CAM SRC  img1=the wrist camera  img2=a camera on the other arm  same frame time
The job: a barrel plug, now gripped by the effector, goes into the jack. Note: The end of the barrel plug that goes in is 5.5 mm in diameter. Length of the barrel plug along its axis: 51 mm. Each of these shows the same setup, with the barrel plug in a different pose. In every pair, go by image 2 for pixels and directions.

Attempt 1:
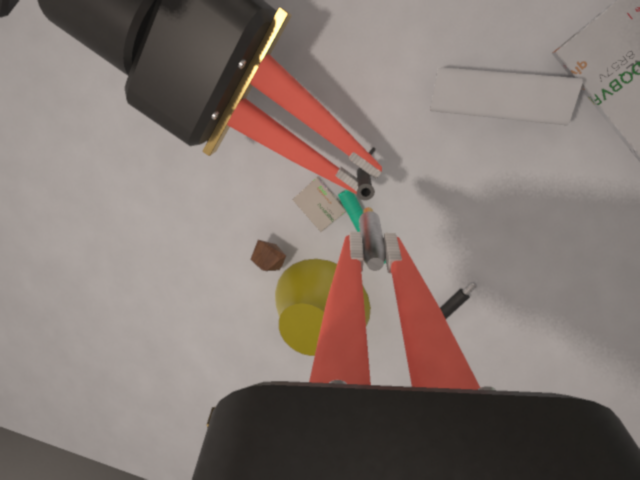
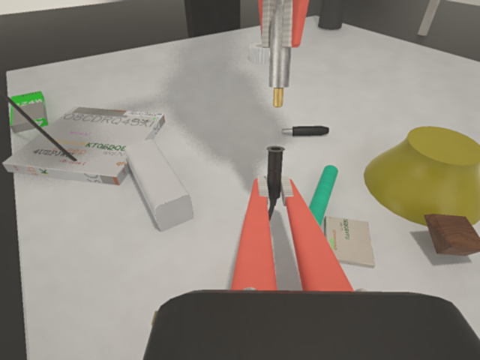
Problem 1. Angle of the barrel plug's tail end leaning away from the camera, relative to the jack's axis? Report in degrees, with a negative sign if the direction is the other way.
0.0
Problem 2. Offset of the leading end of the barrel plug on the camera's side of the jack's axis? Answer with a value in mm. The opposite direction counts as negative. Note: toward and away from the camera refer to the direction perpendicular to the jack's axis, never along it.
0.0
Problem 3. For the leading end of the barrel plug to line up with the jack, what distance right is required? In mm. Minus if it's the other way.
0.0

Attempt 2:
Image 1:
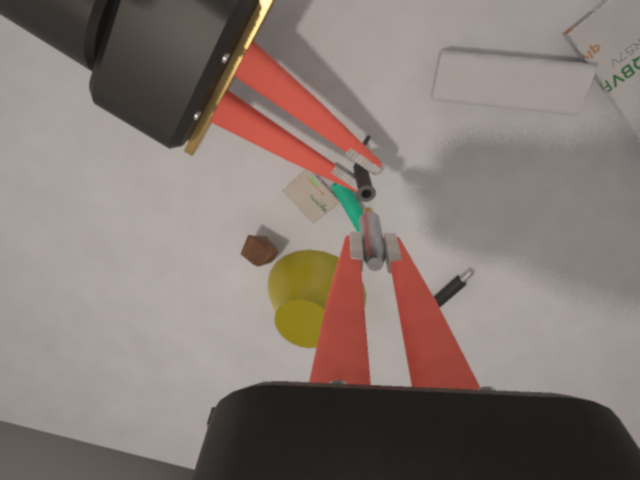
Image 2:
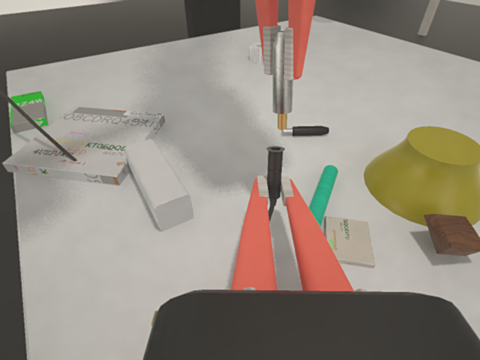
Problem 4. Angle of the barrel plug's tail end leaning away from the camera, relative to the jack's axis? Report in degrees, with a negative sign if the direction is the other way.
-8.0
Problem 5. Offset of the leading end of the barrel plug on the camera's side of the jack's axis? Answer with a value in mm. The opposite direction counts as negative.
-2.5
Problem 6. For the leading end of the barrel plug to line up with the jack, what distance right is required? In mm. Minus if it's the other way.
-3.1

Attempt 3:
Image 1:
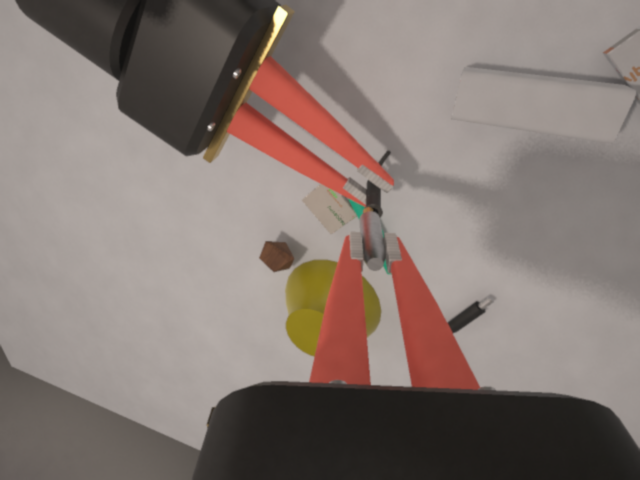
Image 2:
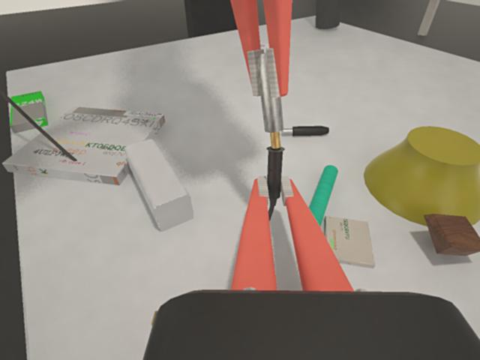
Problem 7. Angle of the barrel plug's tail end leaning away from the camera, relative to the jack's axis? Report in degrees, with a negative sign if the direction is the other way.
-1.2
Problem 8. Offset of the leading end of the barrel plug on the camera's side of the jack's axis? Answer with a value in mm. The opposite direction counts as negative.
3.3
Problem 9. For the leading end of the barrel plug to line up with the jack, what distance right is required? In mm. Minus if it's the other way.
-0.3

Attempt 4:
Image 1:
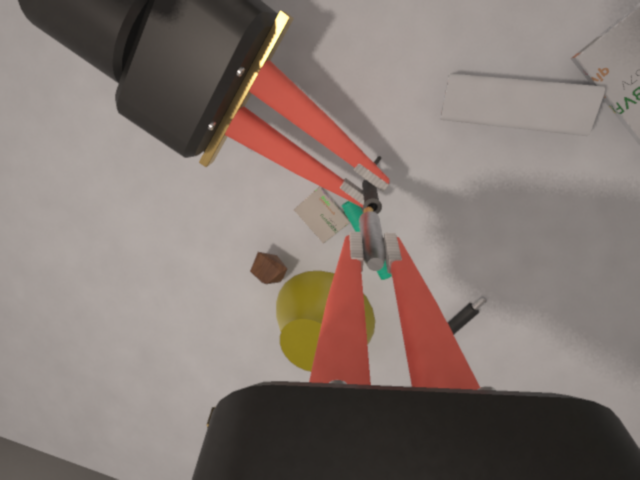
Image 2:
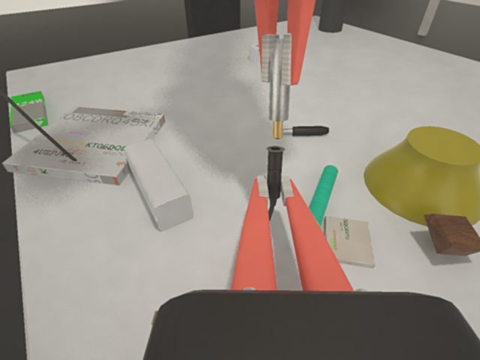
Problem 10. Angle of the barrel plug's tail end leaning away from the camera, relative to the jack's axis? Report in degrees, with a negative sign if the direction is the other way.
-0.6
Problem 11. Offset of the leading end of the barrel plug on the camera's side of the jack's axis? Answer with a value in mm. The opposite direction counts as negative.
3.3
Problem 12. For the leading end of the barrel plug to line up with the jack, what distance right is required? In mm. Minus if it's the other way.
-0.8

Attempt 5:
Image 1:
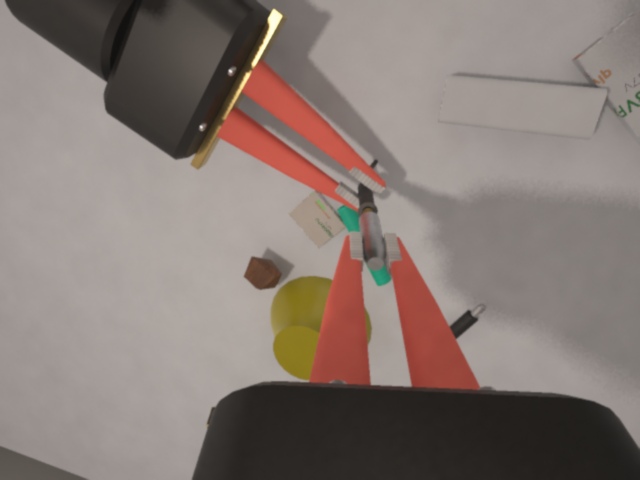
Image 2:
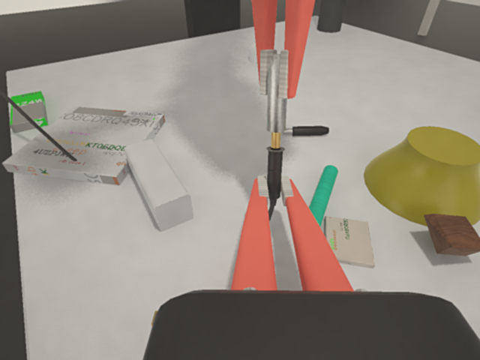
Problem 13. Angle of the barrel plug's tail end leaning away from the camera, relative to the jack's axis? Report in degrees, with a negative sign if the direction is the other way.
-0.3
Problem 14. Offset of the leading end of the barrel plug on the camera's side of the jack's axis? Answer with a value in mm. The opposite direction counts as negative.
0.1
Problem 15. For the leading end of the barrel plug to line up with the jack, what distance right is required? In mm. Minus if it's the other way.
0.1

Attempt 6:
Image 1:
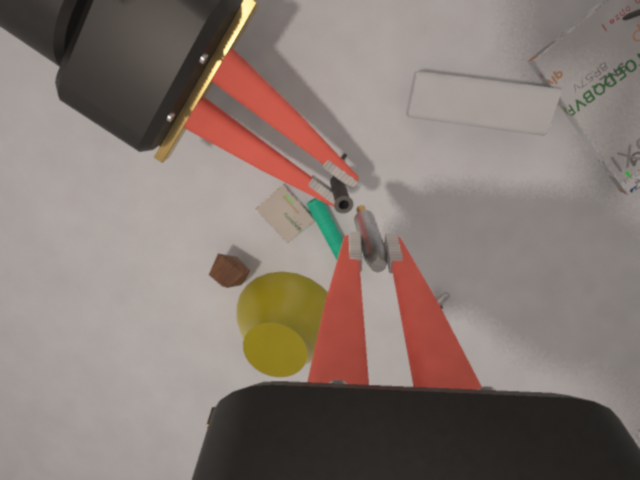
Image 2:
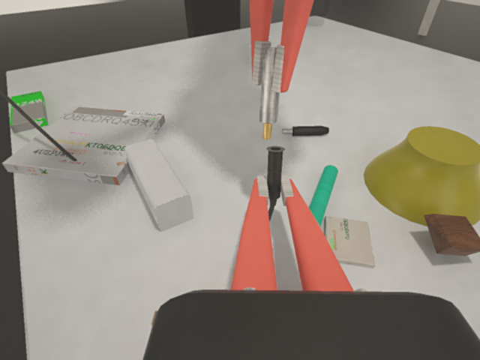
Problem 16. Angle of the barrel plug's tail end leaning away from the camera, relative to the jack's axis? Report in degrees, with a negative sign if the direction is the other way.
0.6
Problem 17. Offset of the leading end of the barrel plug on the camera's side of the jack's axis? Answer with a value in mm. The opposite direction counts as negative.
-7.1
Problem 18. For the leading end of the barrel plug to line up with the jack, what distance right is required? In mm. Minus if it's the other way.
5.6
